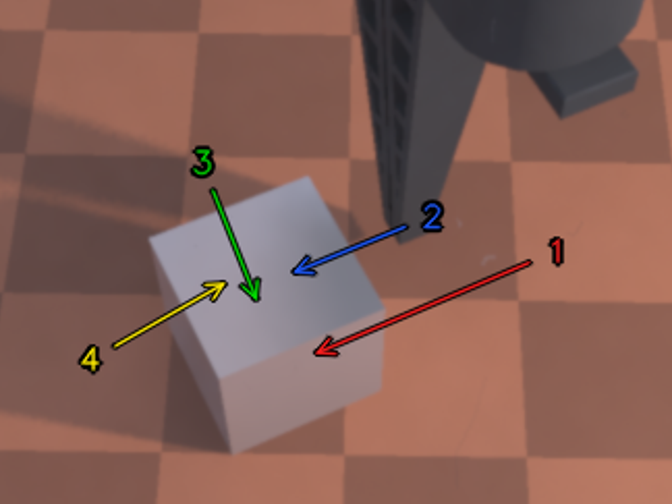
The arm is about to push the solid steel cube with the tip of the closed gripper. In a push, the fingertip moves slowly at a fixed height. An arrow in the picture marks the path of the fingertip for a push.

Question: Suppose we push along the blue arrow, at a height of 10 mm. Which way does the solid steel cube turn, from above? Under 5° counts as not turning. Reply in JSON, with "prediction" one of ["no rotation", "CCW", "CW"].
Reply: {"prediction": "CCW"}
